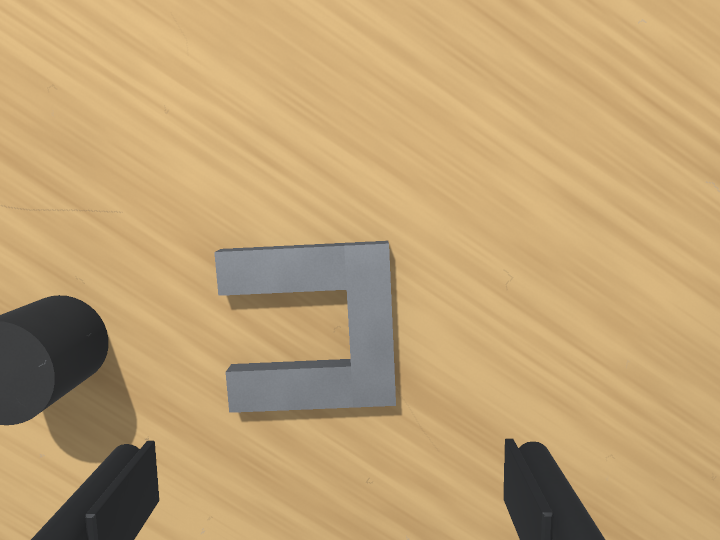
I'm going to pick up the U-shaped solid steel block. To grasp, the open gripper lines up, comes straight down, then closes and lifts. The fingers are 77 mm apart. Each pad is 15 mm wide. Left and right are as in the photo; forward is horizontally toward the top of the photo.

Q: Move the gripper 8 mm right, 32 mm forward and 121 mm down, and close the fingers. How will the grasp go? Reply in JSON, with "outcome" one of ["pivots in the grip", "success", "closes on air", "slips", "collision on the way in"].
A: {"outcome": "collision on the way in"}

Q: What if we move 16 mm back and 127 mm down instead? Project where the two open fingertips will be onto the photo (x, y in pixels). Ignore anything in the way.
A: (262, 359) and (437, 357)
